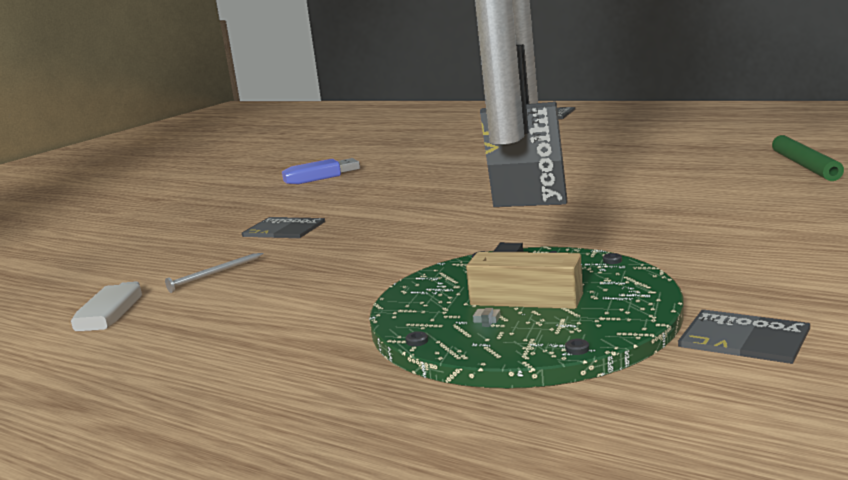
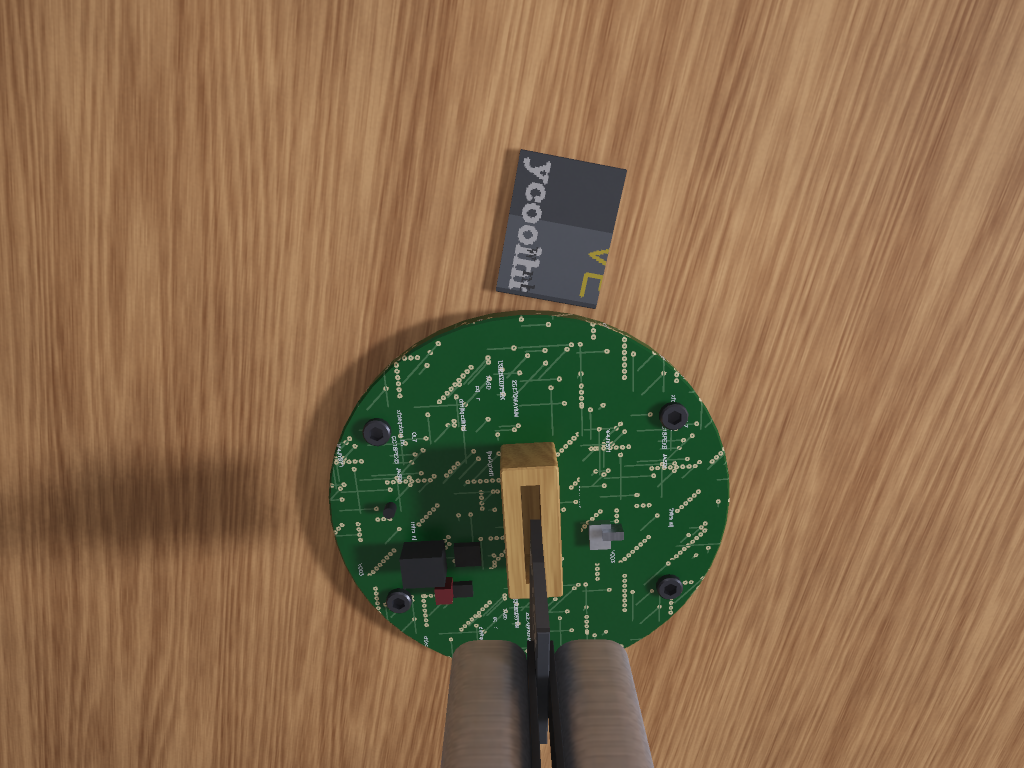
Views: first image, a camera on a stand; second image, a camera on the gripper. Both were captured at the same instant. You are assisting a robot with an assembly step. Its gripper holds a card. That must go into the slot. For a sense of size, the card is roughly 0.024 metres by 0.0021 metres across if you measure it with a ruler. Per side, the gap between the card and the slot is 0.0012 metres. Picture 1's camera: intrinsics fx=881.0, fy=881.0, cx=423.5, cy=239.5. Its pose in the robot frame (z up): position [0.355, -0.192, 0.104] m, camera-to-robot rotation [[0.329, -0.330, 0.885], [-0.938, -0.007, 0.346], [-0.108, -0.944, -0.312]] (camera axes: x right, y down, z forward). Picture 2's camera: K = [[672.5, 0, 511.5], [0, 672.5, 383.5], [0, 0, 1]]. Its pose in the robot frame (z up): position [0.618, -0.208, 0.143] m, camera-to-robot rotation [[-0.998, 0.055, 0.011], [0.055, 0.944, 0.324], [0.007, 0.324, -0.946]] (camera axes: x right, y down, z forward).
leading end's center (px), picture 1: [530, 205]
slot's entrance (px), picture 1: [523, 259]
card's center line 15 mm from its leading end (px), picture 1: [524, 159]
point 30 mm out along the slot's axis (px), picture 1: [516, 169]
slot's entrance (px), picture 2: [532, 535]
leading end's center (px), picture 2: [534, 568]
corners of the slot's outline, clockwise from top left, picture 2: [520, 486], [539, 485], [544, 582], [525, 583]
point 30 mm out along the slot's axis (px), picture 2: [538, 619]
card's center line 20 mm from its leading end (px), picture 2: [539, 638]
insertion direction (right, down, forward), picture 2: [-0.01, -0.32, 0.95]
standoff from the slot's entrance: 18.3 mm
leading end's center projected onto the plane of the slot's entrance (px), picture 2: [531, 522]
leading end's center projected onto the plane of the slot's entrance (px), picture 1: [534, 259]
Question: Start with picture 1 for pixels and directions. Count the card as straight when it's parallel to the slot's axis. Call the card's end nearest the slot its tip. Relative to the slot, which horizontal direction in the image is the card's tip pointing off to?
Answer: Right
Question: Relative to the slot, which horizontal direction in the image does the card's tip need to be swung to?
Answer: Left
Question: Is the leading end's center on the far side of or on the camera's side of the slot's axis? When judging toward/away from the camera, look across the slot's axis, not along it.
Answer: camera's side
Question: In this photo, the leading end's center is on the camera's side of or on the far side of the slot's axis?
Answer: camera's side
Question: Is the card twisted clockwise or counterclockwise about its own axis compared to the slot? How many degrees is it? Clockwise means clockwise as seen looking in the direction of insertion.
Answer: 3° clockwise
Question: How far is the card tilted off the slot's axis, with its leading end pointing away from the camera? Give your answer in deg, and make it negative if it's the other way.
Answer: -1
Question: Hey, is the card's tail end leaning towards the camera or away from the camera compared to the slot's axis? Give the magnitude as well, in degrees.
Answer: 1° away
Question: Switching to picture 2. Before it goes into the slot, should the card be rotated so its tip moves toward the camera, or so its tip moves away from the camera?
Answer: It should be rotated so its tip moves away from the camera.
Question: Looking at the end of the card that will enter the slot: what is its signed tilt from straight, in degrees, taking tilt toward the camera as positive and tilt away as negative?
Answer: 3°
